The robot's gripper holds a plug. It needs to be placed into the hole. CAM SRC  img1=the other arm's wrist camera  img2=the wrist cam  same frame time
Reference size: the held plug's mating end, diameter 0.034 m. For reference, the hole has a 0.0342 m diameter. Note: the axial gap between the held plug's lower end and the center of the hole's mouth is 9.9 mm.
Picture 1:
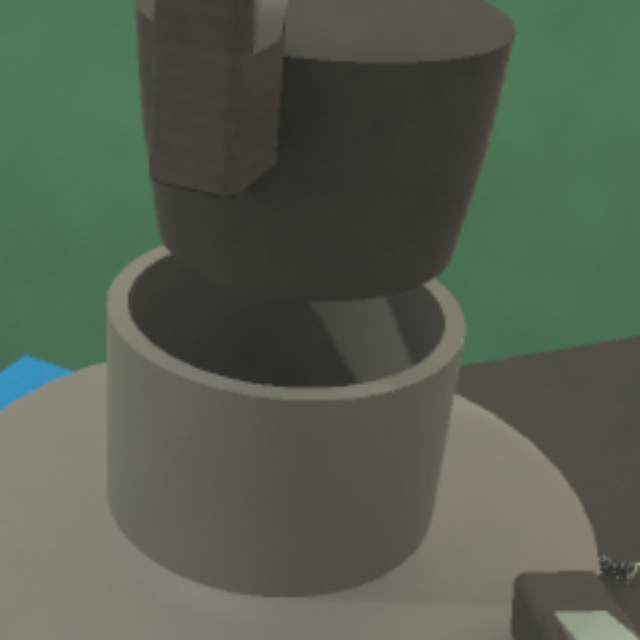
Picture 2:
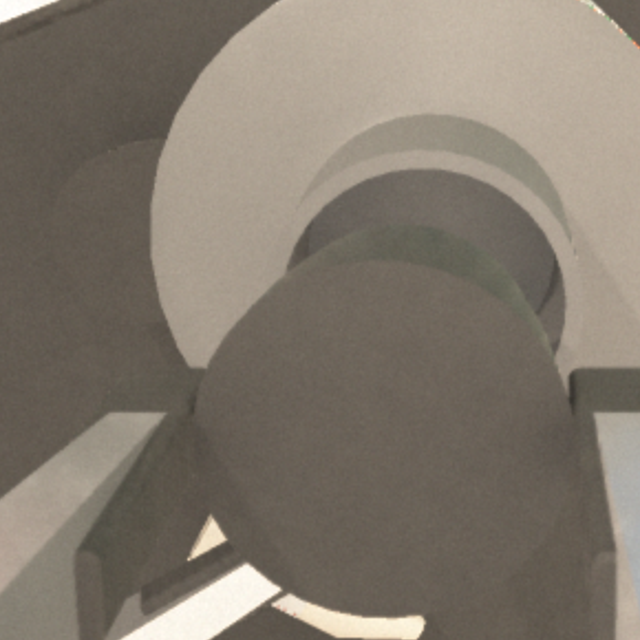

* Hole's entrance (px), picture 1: [287, 304]
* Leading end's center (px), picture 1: [306, 230]
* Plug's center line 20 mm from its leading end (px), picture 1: [322, 41]
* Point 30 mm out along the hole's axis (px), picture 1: [311, 32]
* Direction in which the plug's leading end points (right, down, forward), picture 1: [-0.06, 0.86, 0.51]
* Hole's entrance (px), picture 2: [424, 307]
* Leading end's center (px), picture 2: [404, 353]
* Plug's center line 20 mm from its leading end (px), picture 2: [386, 428]
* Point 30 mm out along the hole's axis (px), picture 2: [409, 408]
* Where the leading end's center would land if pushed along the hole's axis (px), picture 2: [409, 323]
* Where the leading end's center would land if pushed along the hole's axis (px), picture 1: [298, 315]
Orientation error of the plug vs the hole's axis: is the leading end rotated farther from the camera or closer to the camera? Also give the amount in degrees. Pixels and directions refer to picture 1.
Farther, 1.0°
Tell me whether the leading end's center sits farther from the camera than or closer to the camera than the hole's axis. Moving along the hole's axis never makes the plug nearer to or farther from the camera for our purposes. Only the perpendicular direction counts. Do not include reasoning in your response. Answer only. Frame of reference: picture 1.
Closer
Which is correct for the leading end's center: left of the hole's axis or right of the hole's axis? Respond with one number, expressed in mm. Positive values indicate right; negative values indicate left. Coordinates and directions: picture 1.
1.3
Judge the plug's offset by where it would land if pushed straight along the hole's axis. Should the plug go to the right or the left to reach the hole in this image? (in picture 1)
The left
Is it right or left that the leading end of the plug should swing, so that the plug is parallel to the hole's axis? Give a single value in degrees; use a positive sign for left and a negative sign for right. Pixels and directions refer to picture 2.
1.1
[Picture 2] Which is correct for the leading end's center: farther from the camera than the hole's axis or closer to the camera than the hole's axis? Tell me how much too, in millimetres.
Farther, 2.4 mm
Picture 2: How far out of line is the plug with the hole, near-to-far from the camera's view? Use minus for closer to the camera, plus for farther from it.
+2.4 mm
